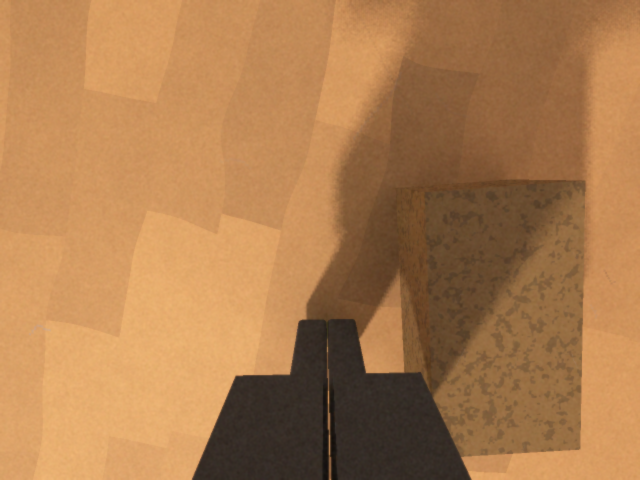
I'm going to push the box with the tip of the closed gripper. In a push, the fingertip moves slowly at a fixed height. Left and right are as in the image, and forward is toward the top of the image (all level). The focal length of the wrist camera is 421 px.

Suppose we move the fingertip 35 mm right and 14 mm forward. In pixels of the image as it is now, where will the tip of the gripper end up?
[435, 295]

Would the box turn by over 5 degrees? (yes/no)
no

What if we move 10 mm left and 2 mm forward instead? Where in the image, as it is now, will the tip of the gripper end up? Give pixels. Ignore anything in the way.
[297, 331]
